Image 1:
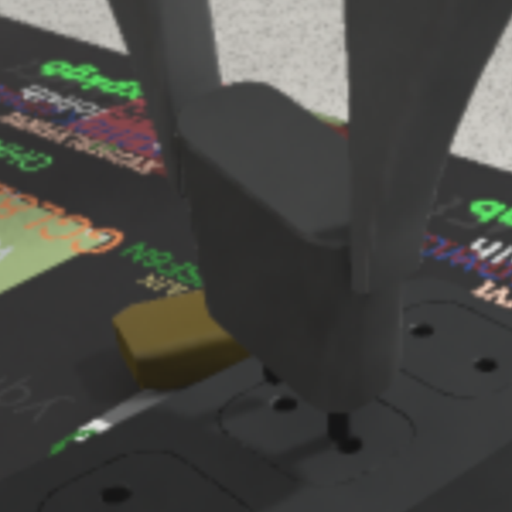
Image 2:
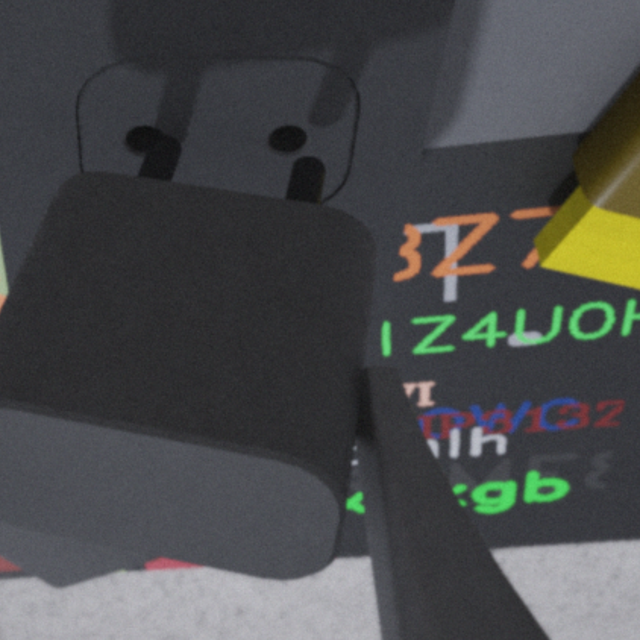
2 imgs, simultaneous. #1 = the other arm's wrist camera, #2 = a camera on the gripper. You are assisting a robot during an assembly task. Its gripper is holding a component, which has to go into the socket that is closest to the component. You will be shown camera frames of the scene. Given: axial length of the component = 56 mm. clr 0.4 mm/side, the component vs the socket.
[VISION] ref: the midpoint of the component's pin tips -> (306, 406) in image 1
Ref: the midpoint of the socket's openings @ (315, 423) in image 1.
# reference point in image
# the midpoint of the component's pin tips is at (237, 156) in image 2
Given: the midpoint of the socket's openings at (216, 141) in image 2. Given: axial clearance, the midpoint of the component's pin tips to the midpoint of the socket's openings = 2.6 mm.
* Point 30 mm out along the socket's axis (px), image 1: (304, 282)
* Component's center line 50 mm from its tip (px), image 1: (291, 191)
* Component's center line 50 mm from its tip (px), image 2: (152, 447)
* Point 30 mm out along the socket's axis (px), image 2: (223, 323)
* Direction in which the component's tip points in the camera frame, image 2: [0.23, -0.61, 0.76]
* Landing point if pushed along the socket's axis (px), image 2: (236, 142)
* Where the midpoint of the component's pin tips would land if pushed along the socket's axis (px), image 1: (307, 417)
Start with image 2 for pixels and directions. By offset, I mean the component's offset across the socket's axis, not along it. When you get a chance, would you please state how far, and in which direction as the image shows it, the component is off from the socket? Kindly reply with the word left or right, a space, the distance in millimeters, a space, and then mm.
right 2.7 mm
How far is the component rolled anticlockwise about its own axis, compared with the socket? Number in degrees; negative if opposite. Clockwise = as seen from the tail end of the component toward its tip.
-0.7
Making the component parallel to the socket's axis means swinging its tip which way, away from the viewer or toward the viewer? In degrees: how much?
Toward, 9.7 degrees
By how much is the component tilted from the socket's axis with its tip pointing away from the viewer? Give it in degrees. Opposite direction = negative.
9.7
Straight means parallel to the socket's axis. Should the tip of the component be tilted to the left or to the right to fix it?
The tip should be tilted to the left.
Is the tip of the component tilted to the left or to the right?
The tip is tilted to the right.
